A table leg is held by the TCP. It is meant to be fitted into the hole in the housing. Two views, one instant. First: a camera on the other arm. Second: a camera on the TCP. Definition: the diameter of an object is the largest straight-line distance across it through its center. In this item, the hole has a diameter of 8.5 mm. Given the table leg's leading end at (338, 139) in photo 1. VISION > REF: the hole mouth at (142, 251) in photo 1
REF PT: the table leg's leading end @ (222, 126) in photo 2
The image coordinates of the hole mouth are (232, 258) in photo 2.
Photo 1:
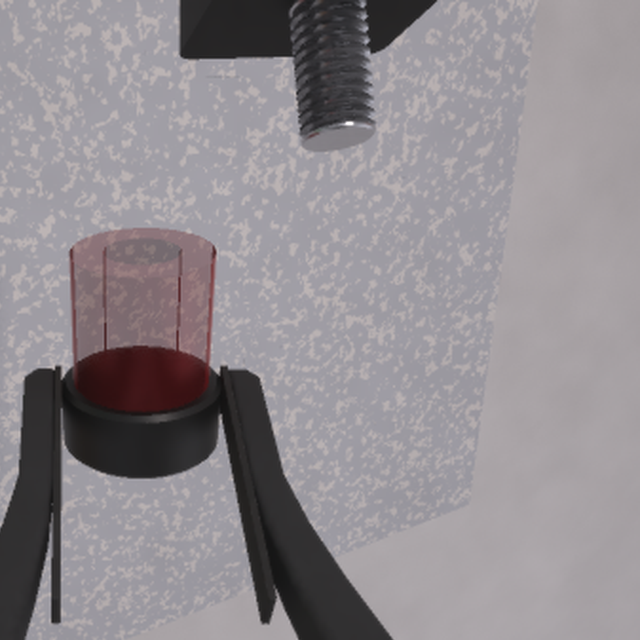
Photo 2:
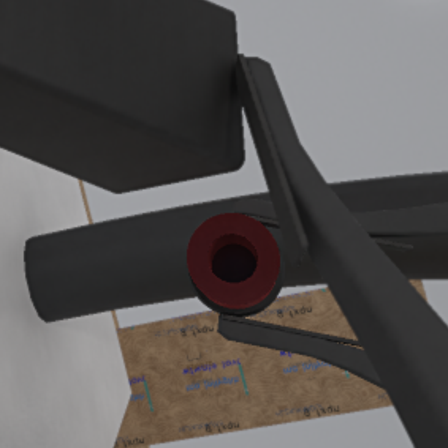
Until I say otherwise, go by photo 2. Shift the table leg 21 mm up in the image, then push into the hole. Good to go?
No. That move goes the wrong way. Swing the table leg's tail end 32 degrees right and 2 degrees down in the image, pivoting on its leading end. Shift the table leg 21 mm down in the image. Then guide it straight in.
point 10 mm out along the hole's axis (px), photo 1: (143, 157)
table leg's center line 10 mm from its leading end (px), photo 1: (330, 45)
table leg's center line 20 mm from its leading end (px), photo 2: (148, 95)
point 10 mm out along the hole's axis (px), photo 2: (231, 251)
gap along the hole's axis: 10 mm
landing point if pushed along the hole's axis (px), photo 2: (224, 141)
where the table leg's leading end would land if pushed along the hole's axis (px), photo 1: (326, 232)
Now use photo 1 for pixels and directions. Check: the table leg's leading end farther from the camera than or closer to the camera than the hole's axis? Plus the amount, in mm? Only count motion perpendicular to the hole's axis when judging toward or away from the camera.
8 mm farther
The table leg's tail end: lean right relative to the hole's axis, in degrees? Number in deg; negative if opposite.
-9
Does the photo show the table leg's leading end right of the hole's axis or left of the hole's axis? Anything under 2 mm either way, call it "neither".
right
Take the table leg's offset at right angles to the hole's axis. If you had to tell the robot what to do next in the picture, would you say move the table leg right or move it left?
I'd say move it left.
